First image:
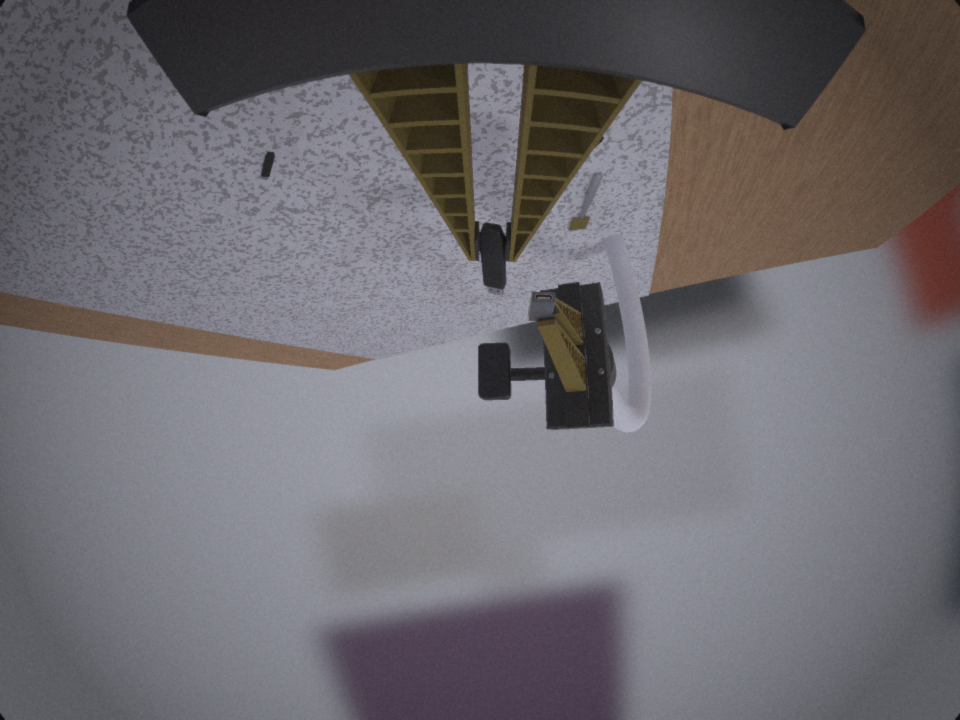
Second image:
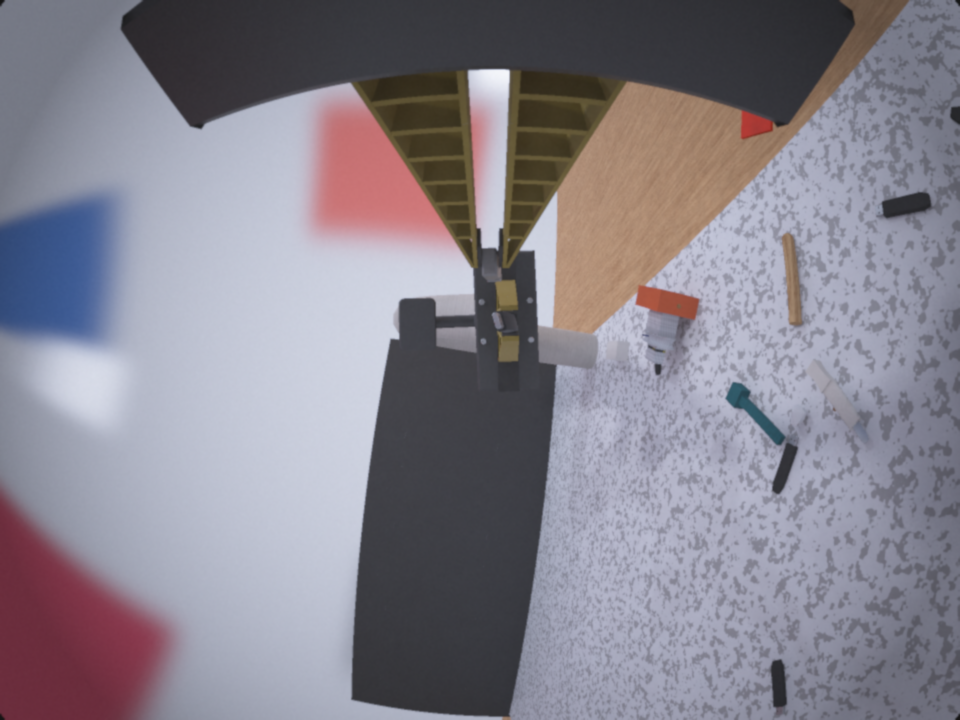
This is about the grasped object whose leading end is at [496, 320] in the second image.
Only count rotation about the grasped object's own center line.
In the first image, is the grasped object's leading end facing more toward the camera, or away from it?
Away
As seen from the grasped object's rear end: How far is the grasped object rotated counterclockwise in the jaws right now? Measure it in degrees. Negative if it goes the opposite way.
-15
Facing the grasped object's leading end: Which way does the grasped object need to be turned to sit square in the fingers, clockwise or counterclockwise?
Clockwise
